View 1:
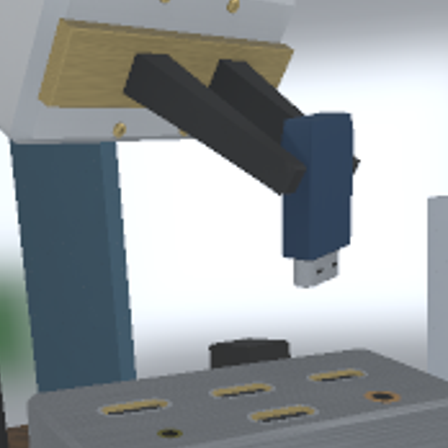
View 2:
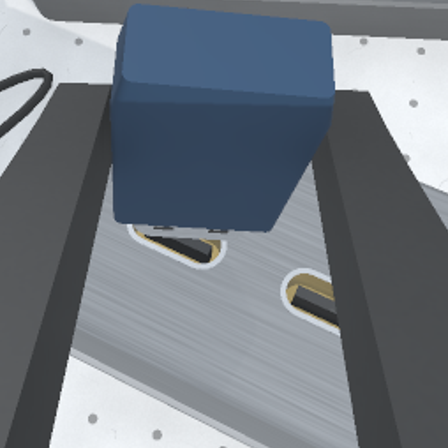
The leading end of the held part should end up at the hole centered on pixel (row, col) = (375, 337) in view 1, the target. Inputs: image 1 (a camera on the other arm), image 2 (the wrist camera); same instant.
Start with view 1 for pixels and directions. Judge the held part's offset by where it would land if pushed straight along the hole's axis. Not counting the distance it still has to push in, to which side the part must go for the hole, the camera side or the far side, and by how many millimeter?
To the camera side, 0.7 mm.
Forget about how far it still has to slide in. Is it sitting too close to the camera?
No
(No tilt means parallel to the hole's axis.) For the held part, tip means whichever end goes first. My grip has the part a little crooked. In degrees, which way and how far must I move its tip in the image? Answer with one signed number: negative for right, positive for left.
2°
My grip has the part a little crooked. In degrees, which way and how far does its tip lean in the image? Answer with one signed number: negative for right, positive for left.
-2°
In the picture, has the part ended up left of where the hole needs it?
Yes
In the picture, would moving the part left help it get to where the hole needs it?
No
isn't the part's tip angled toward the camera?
no
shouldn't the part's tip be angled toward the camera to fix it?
yes
